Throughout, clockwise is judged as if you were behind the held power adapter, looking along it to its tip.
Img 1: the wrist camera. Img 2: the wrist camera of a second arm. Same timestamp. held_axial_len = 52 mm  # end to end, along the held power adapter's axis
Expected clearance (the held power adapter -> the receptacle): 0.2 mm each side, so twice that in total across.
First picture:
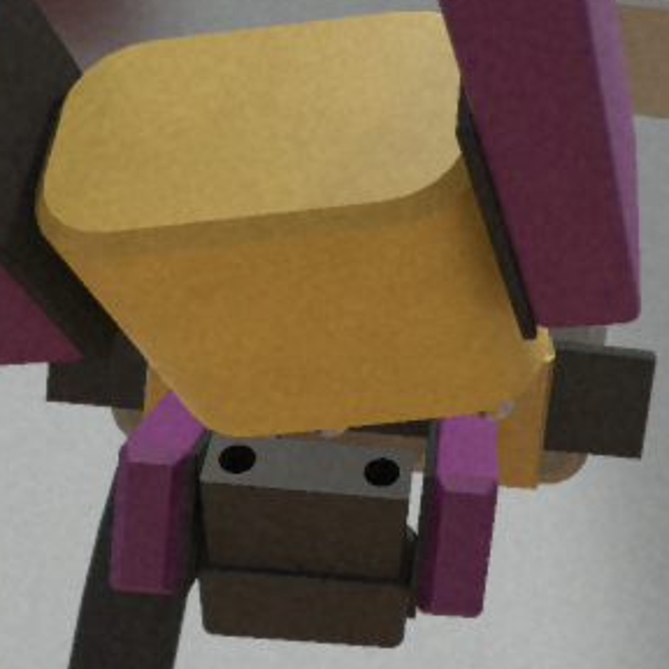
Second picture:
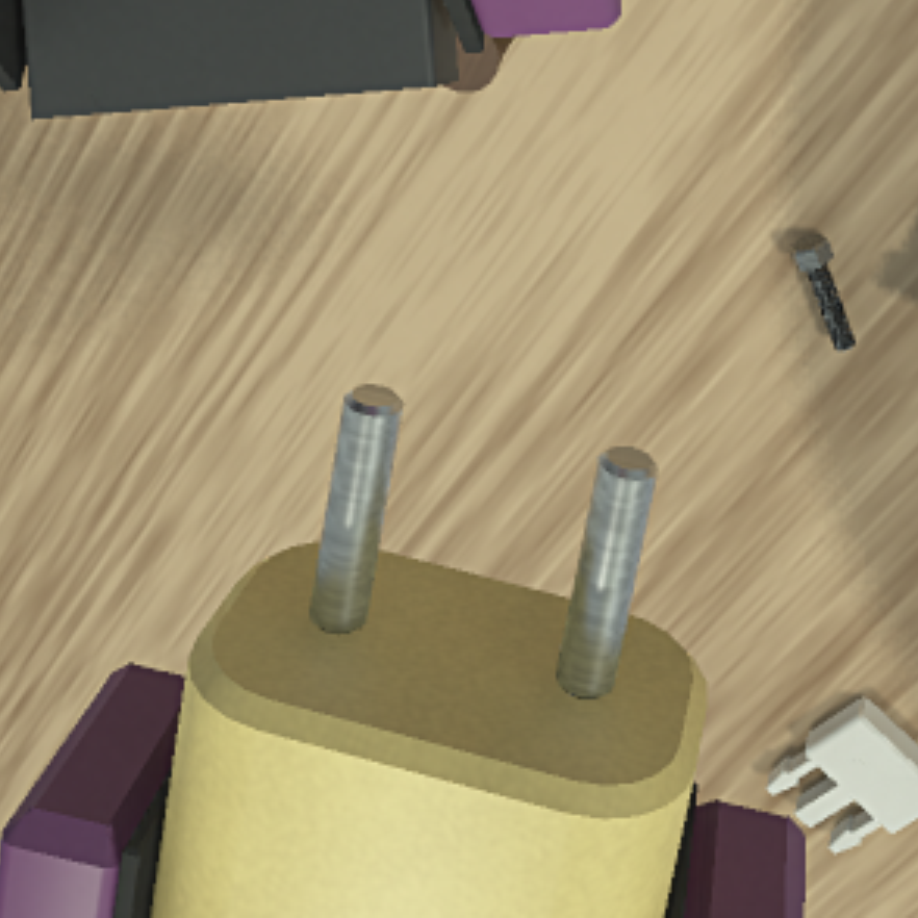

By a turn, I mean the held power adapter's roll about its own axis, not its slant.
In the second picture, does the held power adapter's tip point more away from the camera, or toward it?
Toward
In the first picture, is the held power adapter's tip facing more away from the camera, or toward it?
Away
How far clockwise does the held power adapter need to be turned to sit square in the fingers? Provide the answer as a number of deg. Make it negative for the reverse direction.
+3
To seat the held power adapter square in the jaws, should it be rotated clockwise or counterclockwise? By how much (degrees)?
3 degrees clockwise
